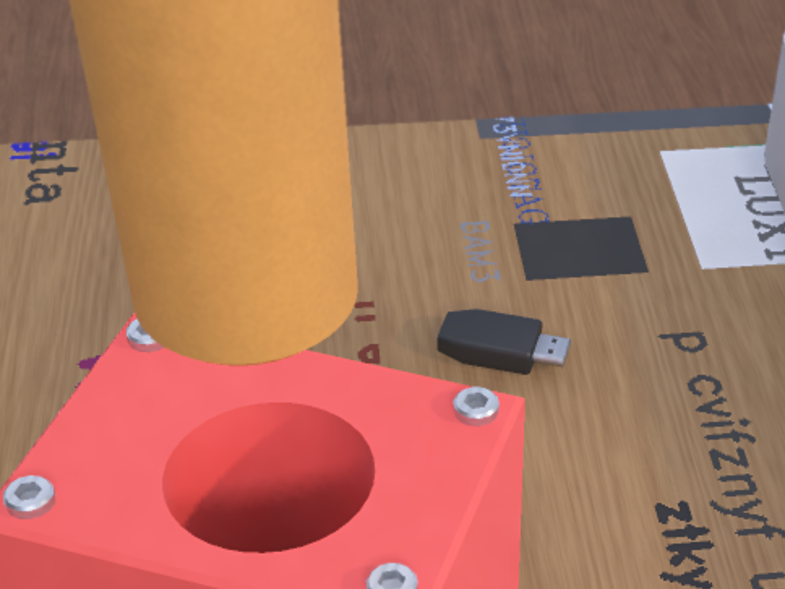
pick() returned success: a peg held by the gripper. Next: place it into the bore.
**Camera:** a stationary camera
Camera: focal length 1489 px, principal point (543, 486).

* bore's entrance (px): (269, 473)
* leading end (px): (248, 304)
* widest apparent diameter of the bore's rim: 213 px
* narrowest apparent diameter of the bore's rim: 148 px
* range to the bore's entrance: 20.1 cm
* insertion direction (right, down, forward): [-0.03, 0.69, 0.72]
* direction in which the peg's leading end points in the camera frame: [-0.03, 0.69, 0.72]
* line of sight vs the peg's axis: 51°
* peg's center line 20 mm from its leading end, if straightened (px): (228, 160)
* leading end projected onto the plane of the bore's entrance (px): (271, 474)

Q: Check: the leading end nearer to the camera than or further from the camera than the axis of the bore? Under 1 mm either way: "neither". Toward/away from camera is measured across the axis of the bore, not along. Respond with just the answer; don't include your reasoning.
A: neither

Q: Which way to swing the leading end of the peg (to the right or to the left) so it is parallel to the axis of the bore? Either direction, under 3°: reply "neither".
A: neither
